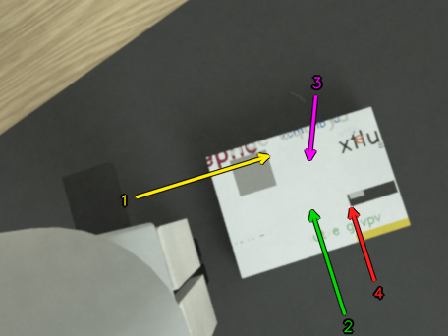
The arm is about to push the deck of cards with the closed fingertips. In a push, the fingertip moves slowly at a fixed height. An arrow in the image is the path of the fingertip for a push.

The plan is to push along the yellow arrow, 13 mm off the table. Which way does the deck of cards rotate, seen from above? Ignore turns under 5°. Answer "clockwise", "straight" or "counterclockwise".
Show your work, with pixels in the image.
The push goes from [137, 197] to [267, 156].
In the image, it goes mostly right.
The center of mass is at [306, 191].
The push's line passes above the center of mass.
Pushing right, above the center of mass, turns it clockwise.
Answer: clockwise
